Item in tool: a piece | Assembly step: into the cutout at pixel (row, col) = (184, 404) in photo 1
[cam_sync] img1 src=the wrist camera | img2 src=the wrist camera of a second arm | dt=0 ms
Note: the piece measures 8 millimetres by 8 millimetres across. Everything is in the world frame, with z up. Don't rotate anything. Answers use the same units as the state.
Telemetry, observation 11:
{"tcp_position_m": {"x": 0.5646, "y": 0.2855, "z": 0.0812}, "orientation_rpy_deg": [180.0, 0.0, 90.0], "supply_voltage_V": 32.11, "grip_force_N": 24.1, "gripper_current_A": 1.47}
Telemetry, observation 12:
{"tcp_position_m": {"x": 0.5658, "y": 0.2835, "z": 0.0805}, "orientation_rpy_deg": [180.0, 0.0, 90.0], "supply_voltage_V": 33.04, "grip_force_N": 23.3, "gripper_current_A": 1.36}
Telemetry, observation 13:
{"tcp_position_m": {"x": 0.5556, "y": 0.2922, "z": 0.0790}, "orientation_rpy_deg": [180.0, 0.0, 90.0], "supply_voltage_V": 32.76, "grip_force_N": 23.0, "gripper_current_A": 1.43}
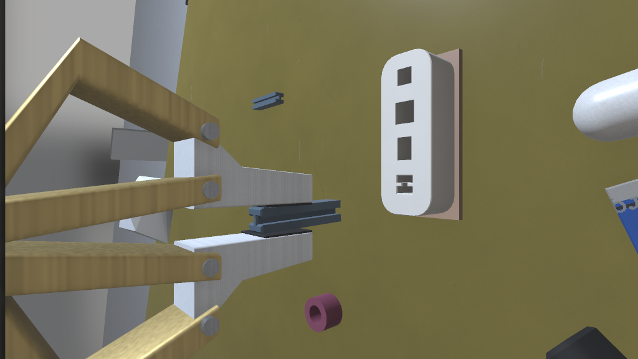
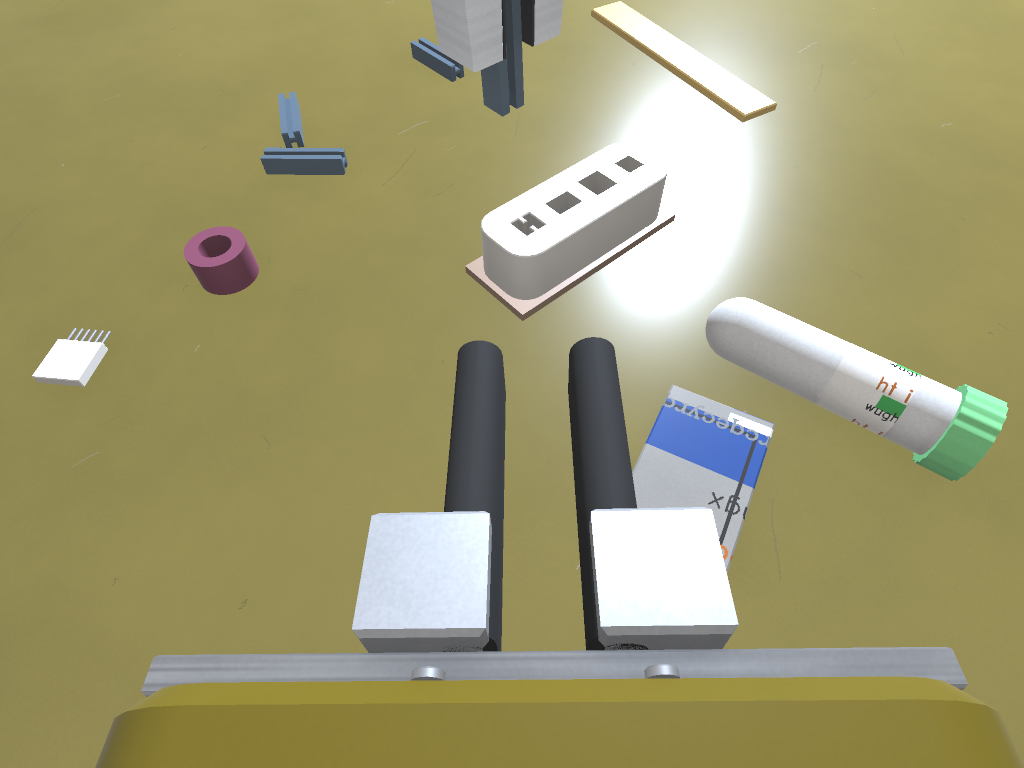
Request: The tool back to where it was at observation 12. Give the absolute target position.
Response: {"x": 0.5658, "y": 0.2835, "z": 0.0805}
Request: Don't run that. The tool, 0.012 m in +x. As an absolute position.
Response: {"x": 0.5676, "y": 0.2922, "z": 0.0790}
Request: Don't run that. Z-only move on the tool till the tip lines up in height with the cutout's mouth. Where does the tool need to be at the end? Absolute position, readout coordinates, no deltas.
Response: {"x": 0.5556, "y": 0.2922, "z": 0.0329}
